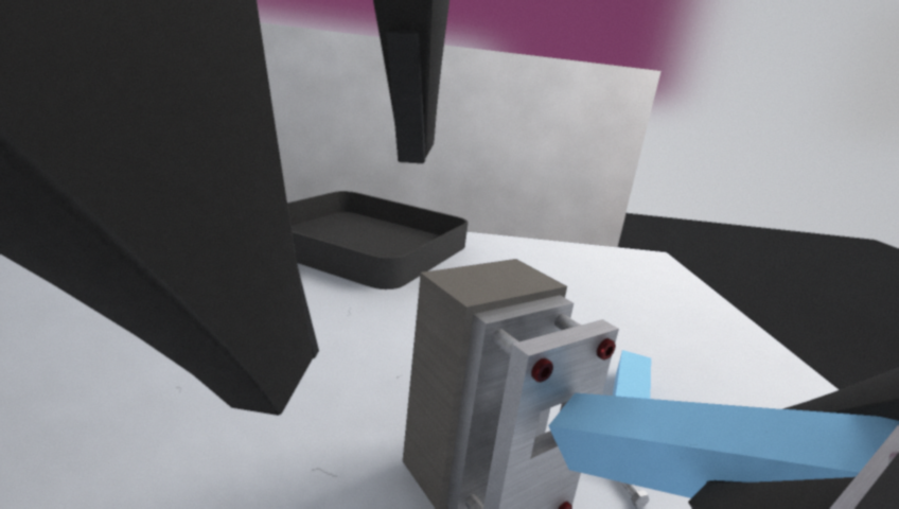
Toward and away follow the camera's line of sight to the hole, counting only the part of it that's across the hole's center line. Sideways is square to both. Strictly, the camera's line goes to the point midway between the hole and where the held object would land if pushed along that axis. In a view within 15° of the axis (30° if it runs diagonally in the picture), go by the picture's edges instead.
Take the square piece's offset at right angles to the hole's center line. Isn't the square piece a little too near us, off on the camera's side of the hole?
Yes
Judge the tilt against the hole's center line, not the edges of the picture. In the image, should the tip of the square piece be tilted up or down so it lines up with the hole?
up
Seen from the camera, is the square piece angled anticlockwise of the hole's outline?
Yes
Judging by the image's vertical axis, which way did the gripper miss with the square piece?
Up
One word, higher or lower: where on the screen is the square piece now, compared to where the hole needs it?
higher
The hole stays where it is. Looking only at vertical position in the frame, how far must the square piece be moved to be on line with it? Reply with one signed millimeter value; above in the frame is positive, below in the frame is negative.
-2.1 mm
